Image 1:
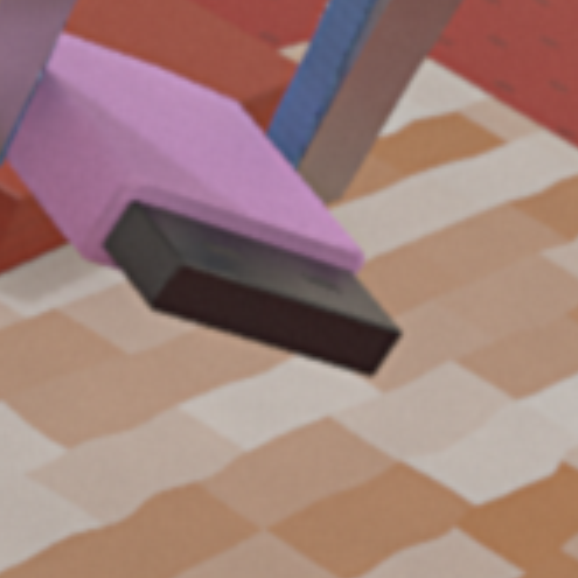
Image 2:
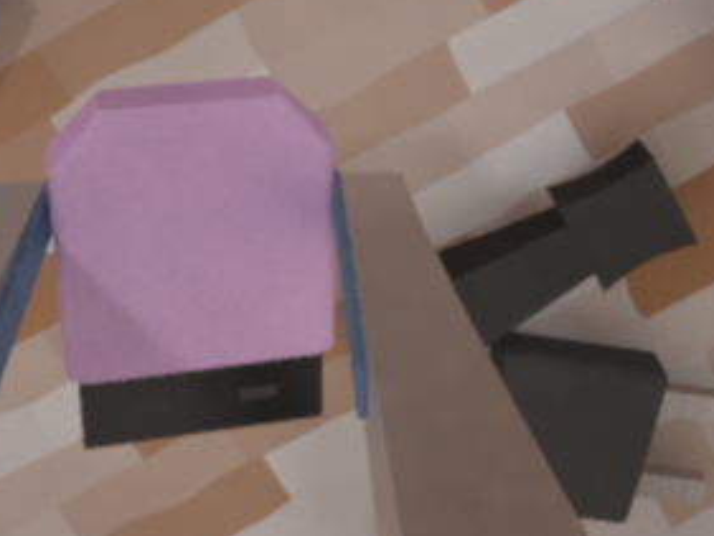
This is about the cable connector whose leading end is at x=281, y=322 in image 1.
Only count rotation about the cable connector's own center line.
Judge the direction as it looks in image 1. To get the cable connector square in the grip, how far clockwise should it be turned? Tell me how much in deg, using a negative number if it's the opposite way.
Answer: -10
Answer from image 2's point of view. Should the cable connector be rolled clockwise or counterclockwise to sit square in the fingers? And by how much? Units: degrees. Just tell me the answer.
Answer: Clockwise, 10 degrees
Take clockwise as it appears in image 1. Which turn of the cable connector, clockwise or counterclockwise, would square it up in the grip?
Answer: Counterclockwise
